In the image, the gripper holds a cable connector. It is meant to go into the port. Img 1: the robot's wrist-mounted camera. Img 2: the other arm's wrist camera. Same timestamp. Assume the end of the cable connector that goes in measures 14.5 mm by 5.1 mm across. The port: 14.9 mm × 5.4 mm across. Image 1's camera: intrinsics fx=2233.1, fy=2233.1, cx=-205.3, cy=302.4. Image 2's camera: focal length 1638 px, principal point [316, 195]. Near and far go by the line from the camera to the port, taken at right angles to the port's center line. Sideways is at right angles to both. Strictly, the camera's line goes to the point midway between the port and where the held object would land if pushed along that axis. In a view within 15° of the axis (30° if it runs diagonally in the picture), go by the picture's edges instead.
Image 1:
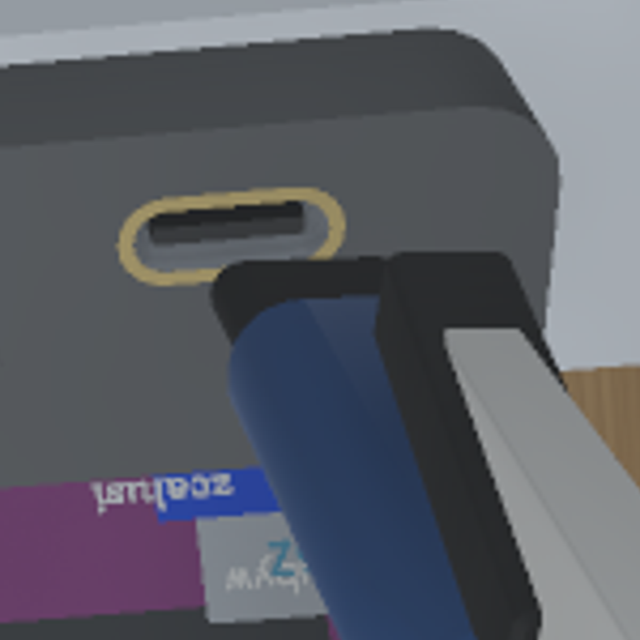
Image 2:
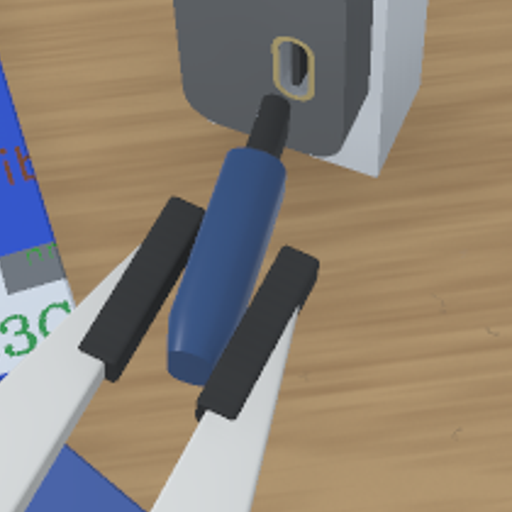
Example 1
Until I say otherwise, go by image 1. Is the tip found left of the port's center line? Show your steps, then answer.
Tip at [308, 288], port at [231, 236]
Gap along the axis ≈ 7.9 mm
Pushed straight in, it lands at [286, 233]
Its miss has a component of 53.0 px right
Scale that way ≈ 13.44 px/mm
Offset = 53.0 / 13.44 = 3.9 mm
Answer: No

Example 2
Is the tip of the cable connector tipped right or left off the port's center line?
Left

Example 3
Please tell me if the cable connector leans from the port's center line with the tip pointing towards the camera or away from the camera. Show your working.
Tip at [308, 288]
20 mm back along its center line: [384, 420]
If it were straight, that would be at [371, 452]
The difference has a component of 24.4 px towards the camera
At about 12.05 px/mm, that's 24.4 / 12.05 = 2.0 mm
Its tail end leans asin(2.0 / 20) = 6° that way, so its tip points away from the camera
Answer: Away

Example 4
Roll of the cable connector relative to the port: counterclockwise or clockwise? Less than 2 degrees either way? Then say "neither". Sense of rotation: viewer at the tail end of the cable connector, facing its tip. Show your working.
Across its tip, its midline runs from [210, 291] to [405, 285]
Matched to the port, that would run from [210, 298] to [405, 278]
So it's rolled about 5° clockwise
Answer: Clockwise

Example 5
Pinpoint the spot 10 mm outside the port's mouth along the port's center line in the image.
[256, 307]

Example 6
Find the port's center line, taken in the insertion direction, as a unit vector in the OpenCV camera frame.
[-0.02, -0.54, 0.84]

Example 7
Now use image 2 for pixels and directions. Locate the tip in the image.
[275, 117]

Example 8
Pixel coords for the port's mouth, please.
[293, 69]

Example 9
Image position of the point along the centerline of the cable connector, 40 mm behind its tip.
[206, 318]

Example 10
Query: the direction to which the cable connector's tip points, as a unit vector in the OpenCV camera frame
[0.26, -0.83, 0.50]

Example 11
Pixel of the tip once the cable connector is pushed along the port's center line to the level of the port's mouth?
[293, 83]
